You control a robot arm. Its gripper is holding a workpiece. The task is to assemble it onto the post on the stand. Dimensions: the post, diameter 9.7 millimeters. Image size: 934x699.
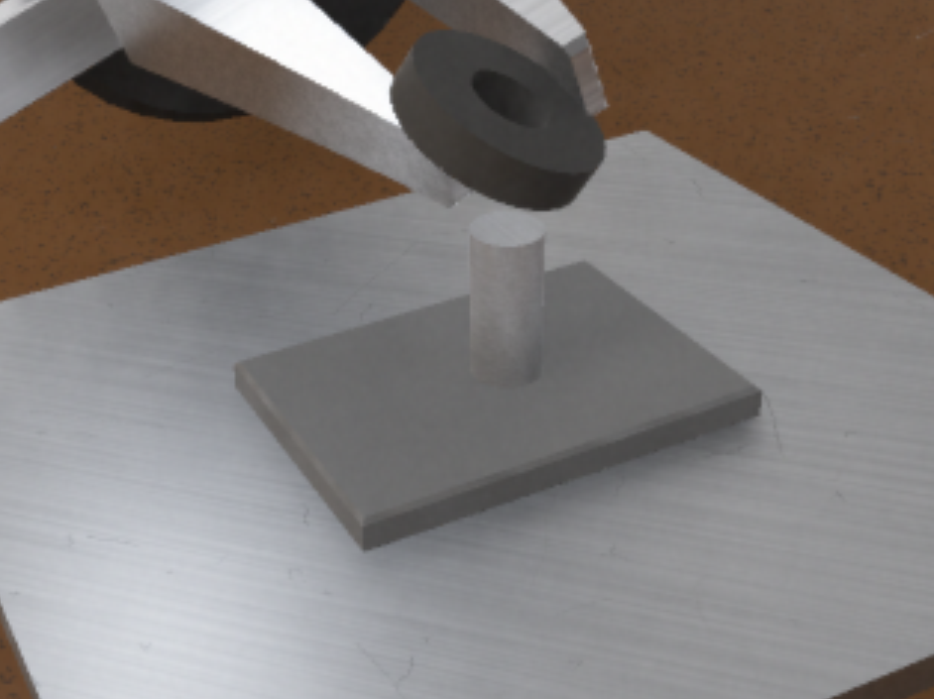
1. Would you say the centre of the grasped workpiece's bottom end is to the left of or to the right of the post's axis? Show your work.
Lower end at (483, 137), post at (507, 228)
Gap along the axis ≈ 15.5 mm
Pushed straight on, it lands at (483, 248)
Its miss has a component of 23.6 px to the left
Scale that way ≈ 7.93 px/mm
Offset = 23.6 / 7.93 = 3.0 mm
So: Left
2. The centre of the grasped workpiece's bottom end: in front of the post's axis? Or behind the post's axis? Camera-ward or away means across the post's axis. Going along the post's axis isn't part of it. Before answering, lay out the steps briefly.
Lower end at (483, 137), post at (507, 228)
Gap along the axis ≈ 15.5 mm
Pushed straight on, it lands at (483, 248)
Its miss has a component of 20.4 px toward the viewer
Scale that way ≈ 3.76 px/mm
Offset = 20.4 / 3.76 = 5.4 mm
So: In front
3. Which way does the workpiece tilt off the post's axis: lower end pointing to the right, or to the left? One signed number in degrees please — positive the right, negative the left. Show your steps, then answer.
Lower end at (483, 137)
10 mm back along its center line: (526, 74)
If it were straight, that would be at (483, 61)
The difference has a component of 42.6 px to the right
At about 8.58 px/mm, that's 42.6 / 8.58 = 5.0 mm
Its back end leans asin(5.0 / 10) = 30° that way, so its lower end points to the left
So: -30
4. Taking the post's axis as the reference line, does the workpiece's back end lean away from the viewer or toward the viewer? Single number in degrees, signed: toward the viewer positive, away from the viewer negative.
+6
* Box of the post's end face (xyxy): [469, 211, 545, 246]
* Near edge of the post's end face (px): (507, 246)
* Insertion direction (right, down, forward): [0.08, 0.88, 0.46]
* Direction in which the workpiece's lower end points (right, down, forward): [-0.41, 0.72, 0.56]
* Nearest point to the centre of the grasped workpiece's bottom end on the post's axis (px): (508, 119)
